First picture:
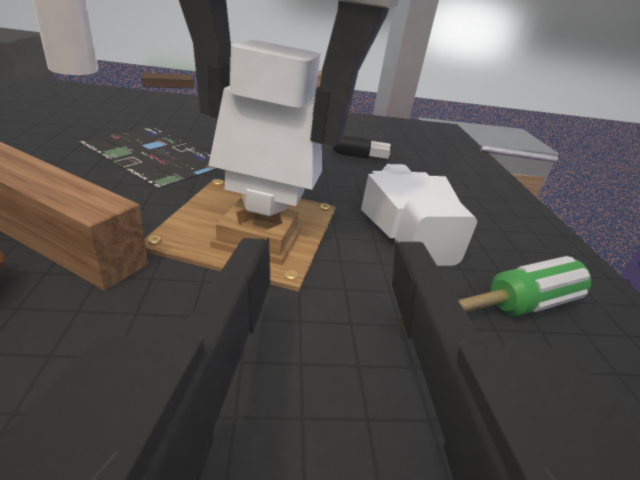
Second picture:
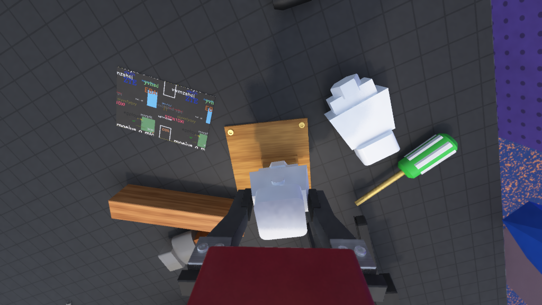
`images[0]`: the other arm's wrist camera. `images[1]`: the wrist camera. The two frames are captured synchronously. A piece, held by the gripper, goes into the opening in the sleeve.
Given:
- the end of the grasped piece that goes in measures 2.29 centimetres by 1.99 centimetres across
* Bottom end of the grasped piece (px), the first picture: (264, 204)
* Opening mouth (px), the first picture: (259, 217)
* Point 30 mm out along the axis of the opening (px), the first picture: (262, 158)
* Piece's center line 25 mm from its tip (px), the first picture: (268, 155)
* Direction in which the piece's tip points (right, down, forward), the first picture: [-0.15, 0.83, 0.53]
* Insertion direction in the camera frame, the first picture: [-0.12, 0.83, 0.55]
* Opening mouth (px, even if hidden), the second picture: (280, 176)
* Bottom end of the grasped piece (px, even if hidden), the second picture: (279, 170)
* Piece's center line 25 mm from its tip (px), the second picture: (279, 184)
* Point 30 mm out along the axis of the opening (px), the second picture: (280, 194)
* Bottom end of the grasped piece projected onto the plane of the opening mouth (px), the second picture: (279, 169)
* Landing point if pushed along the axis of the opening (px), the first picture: (263, 210)

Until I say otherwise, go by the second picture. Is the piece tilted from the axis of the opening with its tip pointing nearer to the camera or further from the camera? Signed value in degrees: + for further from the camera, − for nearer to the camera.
2

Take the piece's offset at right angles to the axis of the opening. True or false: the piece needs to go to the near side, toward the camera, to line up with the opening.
False

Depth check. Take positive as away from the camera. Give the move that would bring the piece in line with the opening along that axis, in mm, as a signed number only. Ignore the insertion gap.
+7.6
